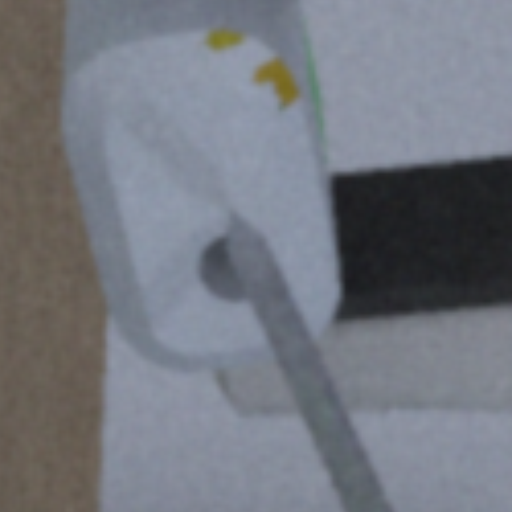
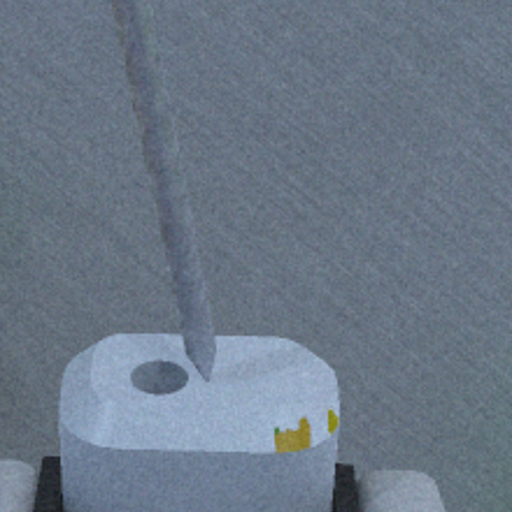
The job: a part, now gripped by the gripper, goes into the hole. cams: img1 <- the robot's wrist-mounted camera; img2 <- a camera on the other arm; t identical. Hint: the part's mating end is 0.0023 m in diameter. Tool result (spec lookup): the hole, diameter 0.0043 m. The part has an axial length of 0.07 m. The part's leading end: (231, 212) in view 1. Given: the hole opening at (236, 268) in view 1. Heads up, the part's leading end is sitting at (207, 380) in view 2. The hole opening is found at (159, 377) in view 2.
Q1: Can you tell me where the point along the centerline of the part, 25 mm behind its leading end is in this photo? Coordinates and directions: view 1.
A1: (348, 466)
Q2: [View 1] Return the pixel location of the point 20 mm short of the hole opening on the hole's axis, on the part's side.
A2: (243, 437)
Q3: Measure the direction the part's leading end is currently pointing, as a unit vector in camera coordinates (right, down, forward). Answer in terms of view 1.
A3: [-0.34, -0.67, 0.66]
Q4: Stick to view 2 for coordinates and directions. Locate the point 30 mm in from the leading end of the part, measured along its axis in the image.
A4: (139, 45)
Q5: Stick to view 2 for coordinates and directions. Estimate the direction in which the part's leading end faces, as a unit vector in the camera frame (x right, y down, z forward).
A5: [0.14, 0.60, 0.79]
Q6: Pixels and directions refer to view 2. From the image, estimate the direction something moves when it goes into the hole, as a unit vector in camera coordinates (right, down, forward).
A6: [-0.02, 0.75, 0.66]
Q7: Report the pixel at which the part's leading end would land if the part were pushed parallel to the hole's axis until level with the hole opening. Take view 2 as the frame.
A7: (207, 382)
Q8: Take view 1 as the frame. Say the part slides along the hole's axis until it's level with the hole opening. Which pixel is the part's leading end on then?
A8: (231, 211)
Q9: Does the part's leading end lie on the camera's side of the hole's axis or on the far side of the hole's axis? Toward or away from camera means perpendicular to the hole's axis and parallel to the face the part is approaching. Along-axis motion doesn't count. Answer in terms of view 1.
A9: camera's side
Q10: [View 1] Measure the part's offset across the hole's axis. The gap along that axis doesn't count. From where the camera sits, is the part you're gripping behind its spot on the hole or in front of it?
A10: In front
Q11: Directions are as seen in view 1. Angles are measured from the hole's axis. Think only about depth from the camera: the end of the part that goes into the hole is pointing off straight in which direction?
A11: Toward the camera
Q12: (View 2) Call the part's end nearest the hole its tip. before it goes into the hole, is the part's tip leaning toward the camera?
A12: no
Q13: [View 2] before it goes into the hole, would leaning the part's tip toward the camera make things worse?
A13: no
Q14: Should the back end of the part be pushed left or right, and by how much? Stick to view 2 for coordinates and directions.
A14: Right, 9°
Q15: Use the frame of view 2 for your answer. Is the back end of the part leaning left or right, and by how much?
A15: Left, 9°
